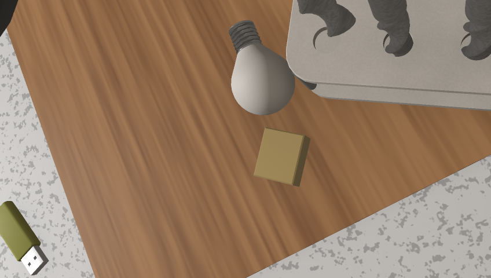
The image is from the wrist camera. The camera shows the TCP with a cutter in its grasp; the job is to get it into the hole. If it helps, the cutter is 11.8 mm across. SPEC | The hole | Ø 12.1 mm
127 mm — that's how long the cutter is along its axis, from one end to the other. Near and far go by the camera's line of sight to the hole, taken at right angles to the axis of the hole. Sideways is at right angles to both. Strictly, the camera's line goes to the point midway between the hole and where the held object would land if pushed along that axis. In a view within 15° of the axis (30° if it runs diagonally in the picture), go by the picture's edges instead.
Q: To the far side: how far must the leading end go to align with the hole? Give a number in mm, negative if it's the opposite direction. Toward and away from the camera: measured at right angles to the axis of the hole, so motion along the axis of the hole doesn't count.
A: +10

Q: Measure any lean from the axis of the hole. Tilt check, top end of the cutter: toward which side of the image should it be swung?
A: Right
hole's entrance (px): (326, 40)
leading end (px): (341, 26)
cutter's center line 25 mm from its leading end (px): (320, 6)
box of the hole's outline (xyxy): [312, 26, 340, 53]
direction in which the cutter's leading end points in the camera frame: [0.45, 0.08, 0.89]
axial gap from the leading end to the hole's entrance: 28 mm
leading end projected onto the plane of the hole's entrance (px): (353, 48)
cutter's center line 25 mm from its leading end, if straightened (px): (328, 1)
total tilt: 7°
